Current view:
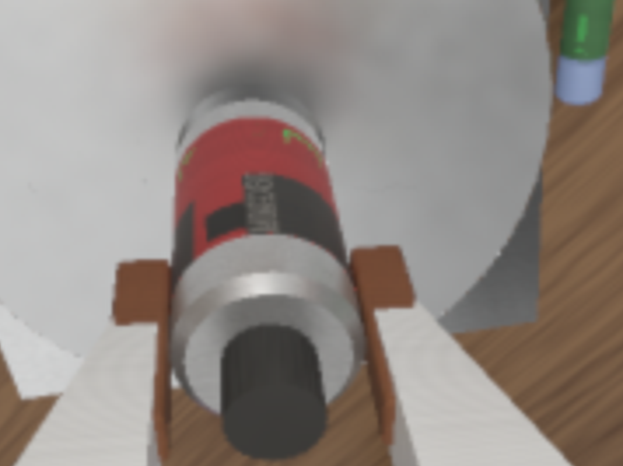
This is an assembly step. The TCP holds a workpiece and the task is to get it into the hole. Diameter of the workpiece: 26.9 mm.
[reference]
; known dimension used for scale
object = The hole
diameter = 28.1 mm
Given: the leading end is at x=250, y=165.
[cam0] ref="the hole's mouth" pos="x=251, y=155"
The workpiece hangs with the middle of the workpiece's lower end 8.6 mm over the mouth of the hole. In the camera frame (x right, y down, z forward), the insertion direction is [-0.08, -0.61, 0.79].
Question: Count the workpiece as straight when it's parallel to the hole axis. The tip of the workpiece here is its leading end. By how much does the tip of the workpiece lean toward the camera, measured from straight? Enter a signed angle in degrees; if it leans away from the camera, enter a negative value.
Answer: 2°

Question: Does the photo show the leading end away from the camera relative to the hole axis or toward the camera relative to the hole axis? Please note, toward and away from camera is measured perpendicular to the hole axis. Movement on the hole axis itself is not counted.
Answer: Toward

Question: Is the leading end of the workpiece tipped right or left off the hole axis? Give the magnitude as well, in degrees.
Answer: 0°
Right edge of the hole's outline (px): x=324, y=149
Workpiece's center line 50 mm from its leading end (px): x=266, y=338
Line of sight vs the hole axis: 26°
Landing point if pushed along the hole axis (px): x=248, y=144
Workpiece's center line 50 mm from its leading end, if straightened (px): x=264, y=330
